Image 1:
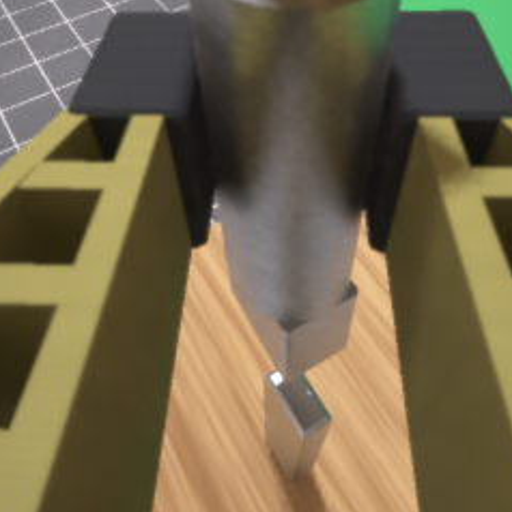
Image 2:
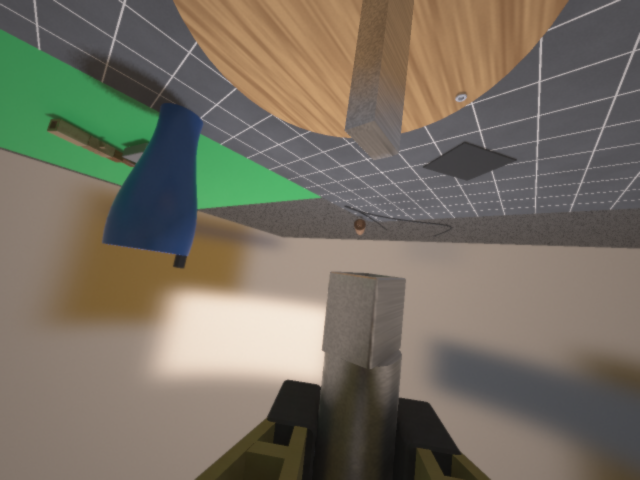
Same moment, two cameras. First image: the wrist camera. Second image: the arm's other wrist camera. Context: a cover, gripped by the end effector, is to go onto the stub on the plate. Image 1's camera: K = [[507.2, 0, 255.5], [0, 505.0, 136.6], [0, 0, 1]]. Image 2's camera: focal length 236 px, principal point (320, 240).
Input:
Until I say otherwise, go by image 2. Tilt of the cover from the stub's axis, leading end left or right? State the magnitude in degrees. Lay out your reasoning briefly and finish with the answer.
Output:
Leading end at (370, 274)
30 mm back along its center line: (357, 413)
If it were straight, that would be at (354, 419)
The difference has a component of 2.9 px right
At about 4.89 px/mm, that's 2.9 / 4.89 = 0.6 mm
Its rear end leans asin(0.6 / 30) = 1° that way, so its leading end points left
=> Left, 1 deg
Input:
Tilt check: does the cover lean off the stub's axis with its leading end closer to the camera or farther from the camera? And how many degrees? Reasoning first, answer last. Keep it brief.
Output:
If it were straight, the cover would be seen about 88° from end-on
It's seen about 92° from end-on
Its rear end leans 92 - 88 = 4° farther from the camera, so its leading end points closer to the camera
=> Closer, 4 deg
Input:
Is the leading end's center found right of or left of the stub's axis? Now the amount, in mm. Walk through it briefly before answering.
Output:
Leading end at (370, 274), stub at (372, 146)
Gap along the axis ≈ 28.9 mm
Pushed straight on, it lands at (383, 157)
Its miss has a component of 11.8 px right
Scale that way ≈ 4.3 px/mm
Offset = 11.8 / 4.3 = 2.7 mm
=> Right, 2.7 mm
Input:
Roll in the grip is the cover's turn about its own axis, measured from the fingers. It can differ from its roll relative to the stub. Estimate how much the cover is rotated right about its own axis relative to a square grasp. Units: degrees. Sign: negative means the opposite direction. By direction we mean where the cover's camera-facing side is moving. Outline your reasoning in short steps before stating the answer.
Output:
Across its leading end, its midline runs from (348, 271) to (394, 278)
Square in the fingers, that would run from (345, 272) to (395, 277)
So it's rolled about 32° left
=> -32
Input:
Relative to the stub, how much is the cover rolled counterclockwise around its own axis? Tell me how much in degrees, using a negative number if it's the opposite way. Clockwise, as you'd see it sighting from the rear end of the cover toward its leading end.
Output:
-3
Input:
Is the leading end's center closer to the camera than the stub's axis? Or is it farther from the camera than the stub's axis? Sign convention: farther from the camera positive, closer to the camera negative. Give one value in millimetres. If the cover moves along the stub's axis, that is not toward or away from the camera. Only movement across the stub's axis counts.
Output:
4.3
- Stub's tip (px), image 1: (297, 396)
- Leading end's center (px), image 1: (286, 316)
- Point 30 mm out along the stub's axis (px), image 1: (307, 340)
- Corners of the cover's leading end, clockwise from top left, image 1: (229, 288), (287, 258), (349, 346), (284, 385)
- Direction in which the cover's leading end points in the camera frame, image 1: [0.04, 0.72, 0.70]
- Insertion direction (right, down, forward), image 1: [0.01, 0.66, 0.75]
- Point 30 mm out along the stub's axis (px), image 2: (357, 277)
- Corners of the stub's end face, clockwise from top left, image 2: (350, 136), (371, 129), (392, 156), (373, 160)
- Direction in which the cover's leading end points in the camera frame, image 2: [0.11, -0.99, 0.08]
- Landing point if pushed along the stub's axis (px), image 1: (281, 373)
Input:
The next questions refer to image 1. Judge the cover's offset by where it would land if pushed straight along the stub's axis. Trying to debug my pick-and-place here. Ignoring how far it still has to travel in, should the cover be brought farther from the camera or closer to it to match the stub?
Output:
Closer
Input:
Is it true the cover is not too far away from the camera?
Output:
No
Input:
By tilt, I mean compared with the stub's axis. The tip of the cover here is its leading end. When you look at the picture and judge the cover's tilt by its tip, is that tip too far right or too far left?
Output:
The tip is too far right.
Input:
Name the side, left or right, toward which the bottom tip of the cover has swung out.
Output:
right
